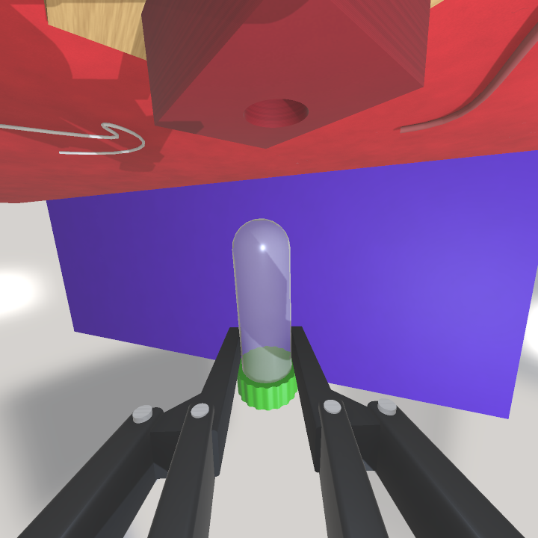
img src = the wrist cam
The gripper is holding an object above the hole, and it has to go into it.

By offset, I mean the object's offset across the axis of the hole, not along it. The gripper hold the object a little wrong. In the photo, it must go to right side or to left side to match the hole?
Right side

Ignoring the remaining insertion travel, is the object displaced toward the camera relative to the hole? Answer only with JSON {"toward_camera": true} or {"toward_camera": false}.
{"toward_camera": true}

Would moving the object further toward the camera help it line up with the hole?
No

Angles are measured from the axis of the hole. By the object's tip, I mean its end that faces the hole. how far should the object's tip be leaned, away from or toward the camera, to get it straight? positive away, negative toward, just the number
+5.5°

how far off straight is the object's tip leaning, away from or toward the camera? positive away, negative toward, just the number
-5.5°

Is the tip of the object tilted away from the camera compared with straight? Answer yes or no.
no
